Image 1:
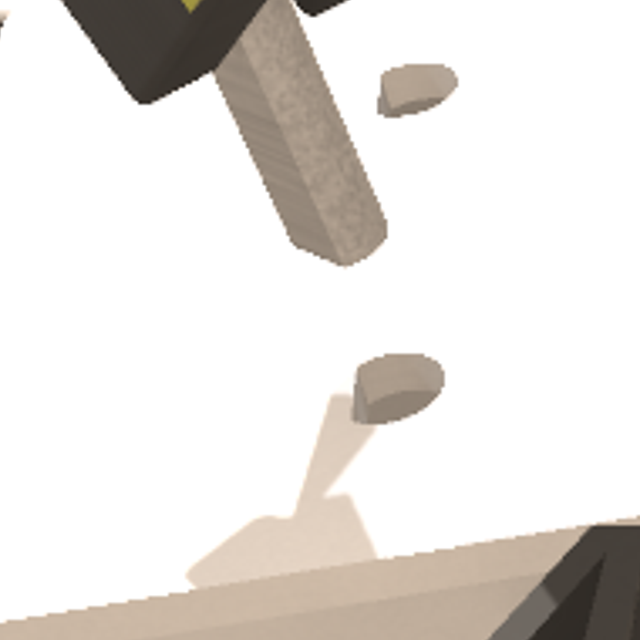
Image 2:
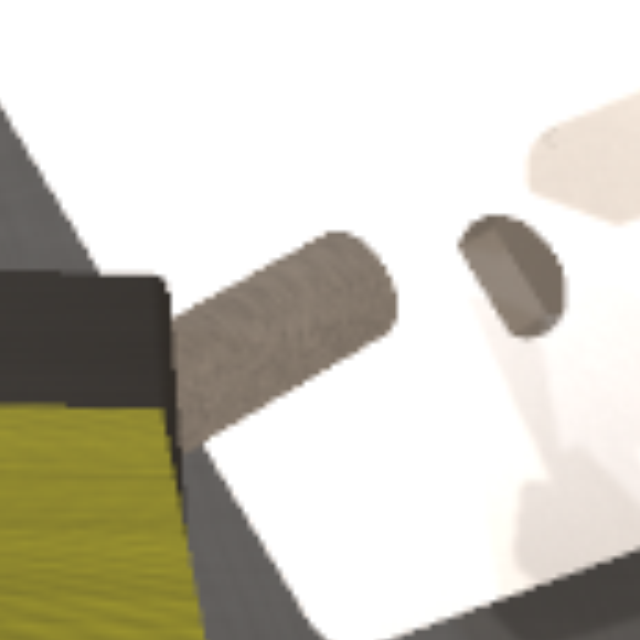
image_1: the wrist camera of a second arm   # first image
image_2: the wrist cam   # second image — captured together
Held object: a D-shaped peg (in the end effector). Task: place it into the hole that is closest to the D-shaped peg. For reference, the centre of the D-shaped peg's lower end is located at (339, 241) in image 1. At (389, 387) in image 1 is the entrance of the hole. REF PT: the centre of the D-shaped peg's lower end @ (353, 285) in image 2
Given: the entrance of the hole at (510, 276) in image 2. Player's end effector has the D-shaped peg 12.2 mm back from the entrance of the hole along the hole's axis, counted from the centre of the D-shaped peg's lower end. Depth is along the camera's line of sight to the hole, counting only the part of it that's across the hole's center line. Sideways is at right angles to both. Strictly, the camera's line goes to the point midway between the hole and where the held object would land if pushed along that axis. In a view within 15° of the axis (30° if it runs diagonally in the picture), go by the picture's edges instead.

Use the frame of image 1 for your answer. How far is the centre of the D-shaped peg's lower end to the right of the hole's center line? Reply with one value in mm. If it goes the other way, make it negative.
-0.1
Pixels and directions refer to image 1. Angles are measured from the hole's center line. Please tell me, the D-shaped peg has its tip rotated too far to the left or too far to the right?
Too far to the right.
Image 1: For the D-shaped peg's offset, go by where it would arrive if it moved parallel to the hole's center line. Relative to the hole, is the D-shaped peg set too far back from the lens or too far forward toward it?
Too far back from the lens, 5.3 mm.
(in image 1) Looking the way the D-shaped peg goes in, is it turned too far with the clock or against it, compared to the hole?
Against it
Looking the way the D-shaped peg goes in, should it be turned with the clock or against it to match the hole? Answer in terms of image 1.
With it
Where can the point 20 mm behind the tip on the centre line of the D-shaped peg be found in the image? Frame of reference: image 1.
(250, 43)
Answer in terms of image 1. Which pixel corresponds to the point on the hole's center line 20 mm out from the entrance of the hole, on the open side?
(326, 196)
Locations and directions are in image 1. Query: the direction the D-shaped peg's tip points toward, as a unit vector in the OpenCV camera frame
[0.19, 0.72, 0.66]
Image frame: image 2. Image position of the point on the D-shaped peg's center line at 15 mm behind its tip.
(196, 375)
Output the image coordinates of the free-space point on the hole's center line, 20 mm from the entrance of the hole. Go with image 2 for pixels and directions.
(326, 384)
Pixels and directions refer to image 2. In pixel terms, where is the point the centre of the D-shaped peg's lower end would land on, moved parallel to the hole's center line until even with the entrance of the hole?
(463, 224)
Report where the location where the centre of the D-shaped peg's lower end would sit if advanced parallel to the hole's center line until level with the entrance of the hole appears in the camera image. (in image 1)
(377, 353)
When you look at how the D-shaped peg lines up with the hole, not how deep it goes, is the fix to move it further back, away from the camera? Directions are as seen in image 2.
No
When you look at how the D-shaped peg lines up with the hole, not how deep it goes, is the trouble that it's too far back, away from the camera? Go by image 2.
Yes
